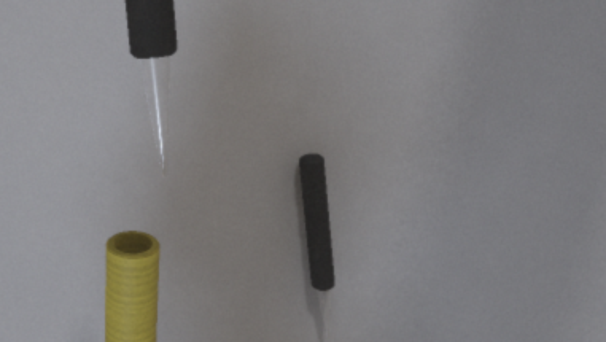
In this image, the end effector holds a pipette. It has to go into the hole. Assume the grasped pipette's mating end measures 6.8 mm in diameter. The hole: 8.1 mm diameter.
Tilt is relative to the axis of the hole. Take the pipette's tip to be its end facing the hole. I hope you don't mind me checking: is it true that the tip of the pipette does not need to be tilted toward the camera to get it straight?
Yes

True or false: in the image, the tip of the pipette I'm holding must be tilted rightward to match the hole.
False

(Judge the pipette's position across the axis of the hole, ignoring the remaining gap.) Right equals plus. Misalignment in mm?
6.4 mm

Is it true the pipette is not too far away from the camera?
No

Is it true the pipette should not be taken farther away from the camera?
Yes

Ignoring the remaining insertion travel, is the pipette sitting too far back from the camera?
Yes.
